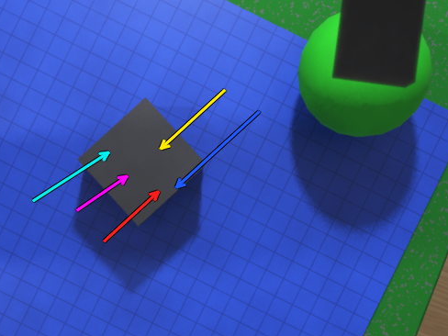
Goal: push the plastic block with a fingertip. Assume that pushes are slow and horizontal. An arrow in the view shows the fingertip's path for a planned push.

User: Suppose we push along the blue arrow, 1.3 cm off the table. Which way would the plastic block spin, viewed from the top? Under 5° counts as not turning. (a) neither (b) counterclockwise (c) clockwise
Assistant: c
